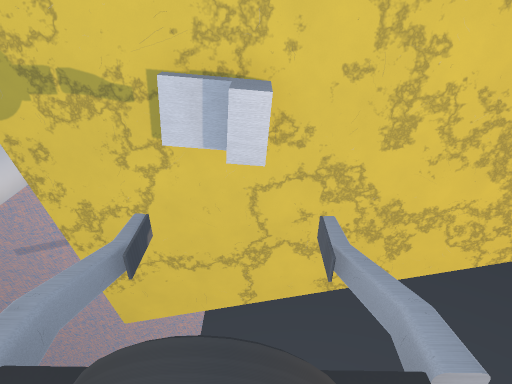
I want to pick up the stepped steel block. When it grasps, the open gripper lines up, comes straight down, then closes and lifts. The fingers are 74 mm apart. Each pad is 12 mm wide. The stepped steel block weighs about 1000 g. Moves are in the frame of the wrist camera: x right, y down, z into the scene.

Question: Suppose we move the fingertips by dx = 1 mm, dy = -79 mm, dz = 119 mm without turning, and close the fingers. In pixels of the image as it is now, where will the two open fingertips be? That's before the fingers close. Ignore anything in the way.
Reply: (201, 114) and (290, 115)

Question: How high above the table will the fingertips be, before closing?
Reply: 19 mm

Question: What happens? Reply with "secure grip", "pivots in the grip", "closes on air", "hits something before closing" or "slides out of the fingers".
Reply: secure grip

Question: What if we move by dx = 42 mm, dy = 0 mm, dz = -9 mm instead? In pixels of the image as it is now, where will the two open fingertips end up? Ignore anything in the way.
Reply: (245, 227) and (424, 229)

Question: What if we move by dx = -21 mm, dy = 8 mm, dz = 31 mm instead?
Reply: (131, 234) and (268, 235)

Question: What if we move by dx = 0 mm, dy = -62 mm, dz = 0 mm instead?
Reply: (151, 85) and (318, 86)

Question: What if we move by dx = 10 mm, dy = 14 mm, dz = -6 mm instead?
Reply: (169, 260) and (343, 262)
